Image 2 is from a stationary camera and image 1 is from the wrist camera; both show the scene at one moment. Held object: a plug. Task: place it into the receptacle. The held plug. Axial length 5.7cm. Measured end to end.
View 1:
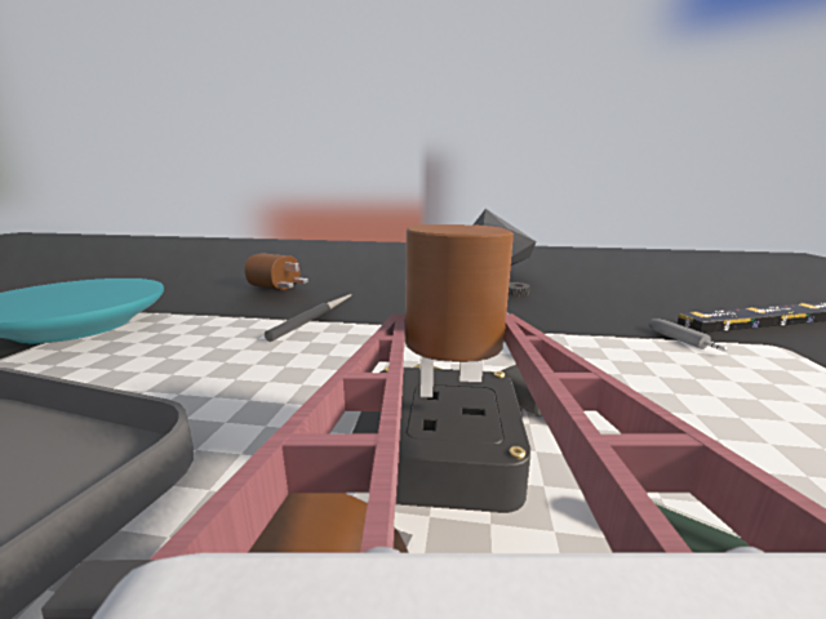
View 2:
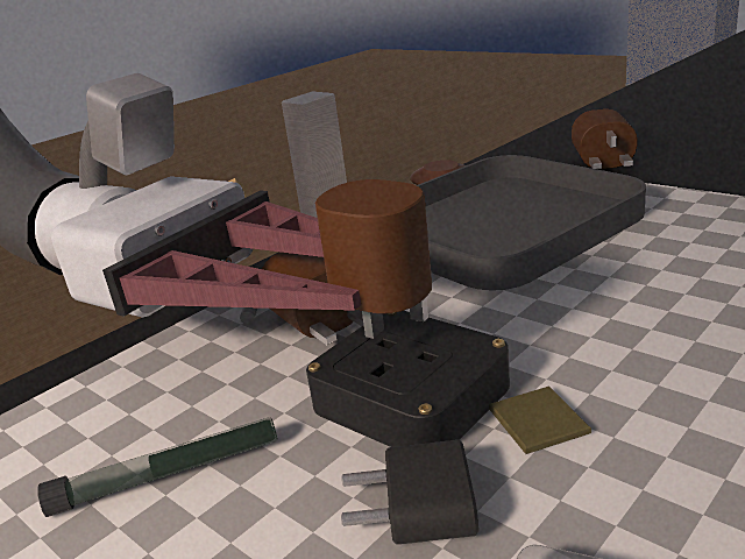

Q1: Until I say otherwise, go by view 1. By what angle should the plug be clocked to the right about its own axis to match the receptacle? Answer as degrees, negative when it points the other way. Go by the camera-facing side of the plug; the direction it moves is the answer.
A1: -6
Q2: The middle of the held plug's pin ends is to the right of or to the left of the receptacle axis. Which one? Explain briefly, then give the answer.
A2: Tip at (450, 379), receptacle at (454, 410)
Gap along the axis ≈ 15.2 mm
Pushed straight in, it lands at (449, 414)
Its miss has a component of 5.3 px to the left
Scale that way ≈ 2.53 px/mm
Offset = 5.3 / 2.53 = 2.1 mm
Answer: Left
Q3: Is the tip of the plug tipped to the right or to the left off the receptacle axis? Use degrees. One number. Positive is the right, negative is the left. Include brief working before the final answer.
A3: Tip at (450, 379)
50 mm back along its center line: (456, 248)
If it were straight, that would be at (454, 248)
The difference has a component of 2.1 px to the right
At about 2.92 px/mm, that's 2.1 / 2.92 = 0.7 mm
Its back end leans asin(0.7 / 50) = 1° that way, so its tip points to the left
Answer: -1
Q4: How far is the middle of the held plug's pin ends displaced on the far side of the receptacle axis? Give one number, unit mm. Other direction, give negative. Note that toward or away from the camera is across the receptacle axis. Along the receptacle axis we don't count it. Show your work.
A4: View 1: tip at (450, 379), receptacle at (454, 410)
View 2: tip at (385, 324), receptacle at (392, 360)
Let g be the gap along the axis, d the offset away from view 1's camera, and s the offset to the right in view 1
s ≈ -2.1 mm
In view 1 it looks 11.1 mm out along the axis: 0.85 g + 0.53 d = 11.1
In view 2 it looks 15.0 mm out along the axis: 0.84 g - 0.36 d - 0.4 s = 15.0
Solving: g = 15.3 mm, d = -3.6 mm
Answer: -3.6
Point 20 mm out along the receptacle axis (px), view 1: (456, 364)
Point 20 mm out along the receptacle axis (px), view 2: (387, 319)
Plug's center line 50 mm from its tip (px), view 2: (371, 212)
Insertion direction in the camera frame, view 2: [0.12, 0.89, 0.44]
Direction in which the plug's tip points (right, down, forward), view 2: [0.11, 0.88, 0.46]
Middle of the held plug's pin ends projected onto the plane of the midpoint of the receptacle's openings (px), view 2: (389, 356)
